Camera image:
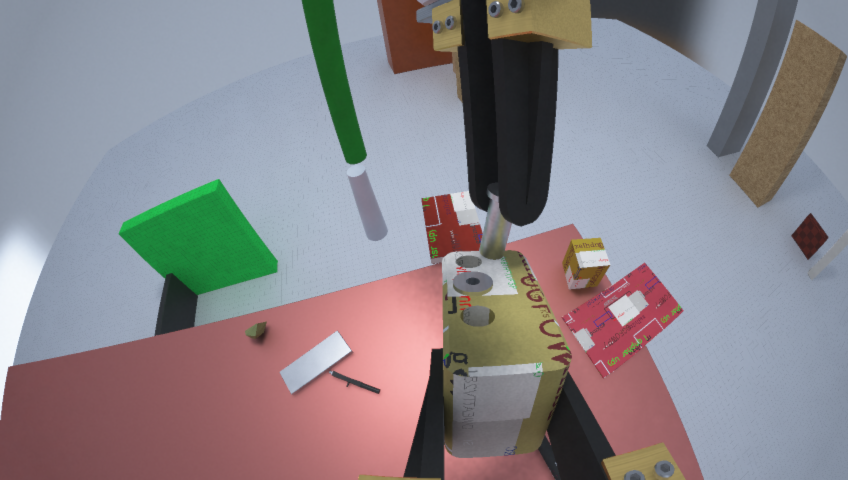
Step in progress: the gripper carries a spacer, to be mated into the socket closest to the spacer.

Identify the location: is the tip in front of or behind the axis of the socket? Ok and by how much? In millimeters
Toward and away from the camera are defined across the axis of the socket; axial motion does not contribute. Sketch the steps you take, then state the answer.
Tip at (491, 252), socket at (468, 261)
Gap along the axis ≈ 1.3 mm
Pushed straight in, it lands at (491, 254)
Its miss has a component of 7.4 px away from the viewer
Scale that way ≈ 1.17 px/mm
Offset = 7.4 / 1.17 = 6.3 mm
Final answer: 6.3 mm behind

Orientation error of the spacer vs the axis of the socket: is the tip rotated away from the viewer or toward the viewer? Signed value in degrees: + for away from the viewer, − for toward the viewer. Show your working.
If it were straight, the spacer would be seen about 64° from end-on
It's seen about 55° from end-on
Its rear end leans 64 - 55 = 9° toward the viewer, so its tip points away from the viewer
Final answer: 9

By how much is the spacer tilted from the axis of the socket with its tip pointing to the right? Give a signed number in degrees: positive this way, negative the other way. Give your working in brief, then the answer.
Tip at (491, 252)
10 mm back along its center line: (496, 231)
If it were straight, that would be at (492, 228)
The difference has a component of 4.0 px to the right
At about 2.59 px/mm, that's 4.0 / 2.59 = 1.5 mm
Its rear end leans asin(1.5 / 10) = 9° that way, so its tip points to the left
Final answer: -9

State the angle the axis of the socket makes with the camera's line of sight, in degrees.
62
